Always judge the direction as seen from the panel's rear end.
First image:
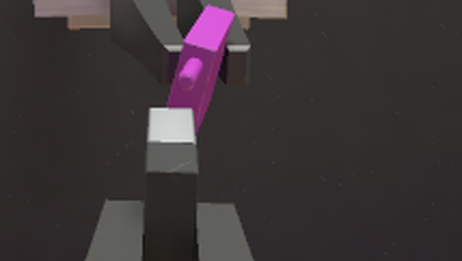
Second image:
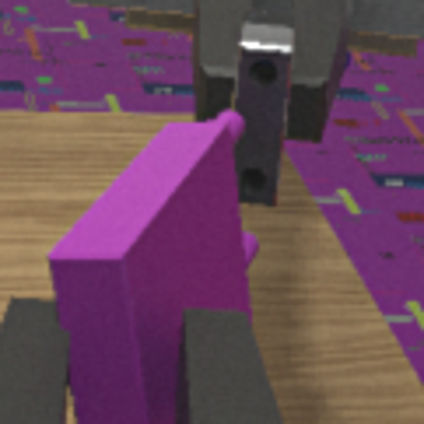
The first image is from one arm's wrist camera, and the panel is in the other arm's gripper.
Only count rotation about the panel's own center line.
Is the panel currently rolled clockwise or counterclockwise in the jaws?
Counterclockwise
